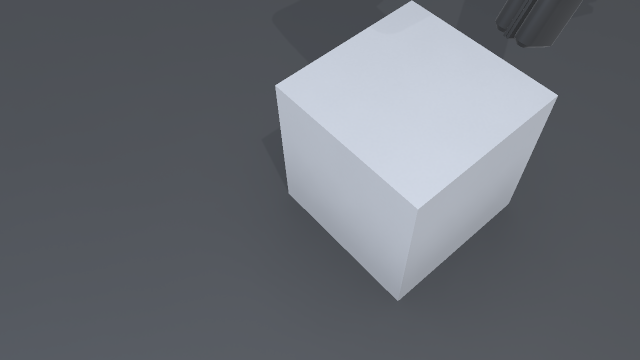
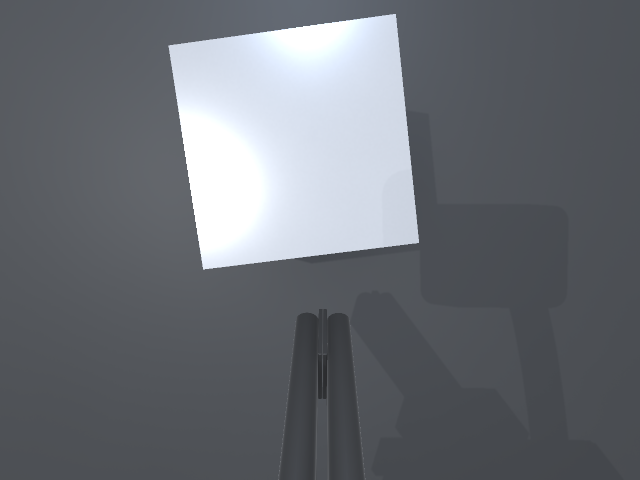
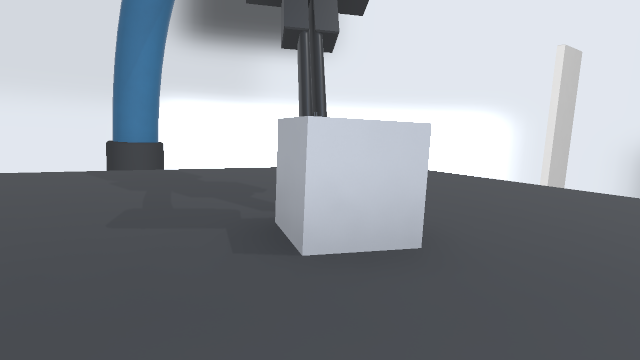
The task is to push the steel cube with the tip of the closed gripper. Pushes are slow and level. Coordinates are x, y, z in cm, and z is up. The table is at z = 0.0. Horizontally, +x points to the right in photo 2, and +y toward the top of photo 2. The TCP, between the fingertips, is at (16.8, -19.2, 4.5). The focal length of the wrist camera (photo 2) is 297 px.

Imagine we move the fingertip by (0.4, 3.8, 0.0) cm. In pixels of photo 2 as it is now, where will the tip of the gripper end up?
(336, 208)

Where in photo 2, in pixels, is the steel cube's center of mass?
(303, 165)

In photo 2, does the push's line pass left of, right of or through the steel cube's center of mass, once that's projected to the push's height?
Right of it

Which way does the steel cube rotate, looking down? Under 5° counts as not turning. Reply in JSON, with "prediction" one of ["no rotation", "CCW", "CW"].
{"prediction": "CCW"}
